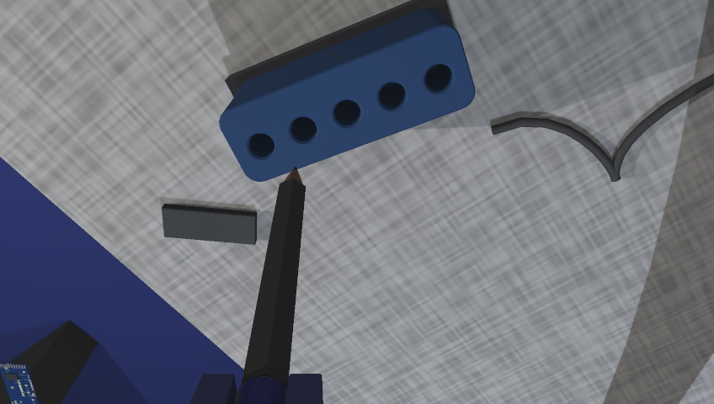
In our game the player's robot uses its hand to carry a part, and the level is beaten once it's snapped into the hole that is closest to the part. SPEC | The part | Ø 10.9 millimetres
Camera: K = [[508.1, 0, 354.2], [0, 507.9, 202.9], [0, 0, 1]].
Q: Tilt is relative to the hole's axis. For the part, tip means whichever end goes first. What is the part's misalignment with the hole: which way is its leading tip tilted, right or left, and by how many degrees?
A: Left, 3 degrees
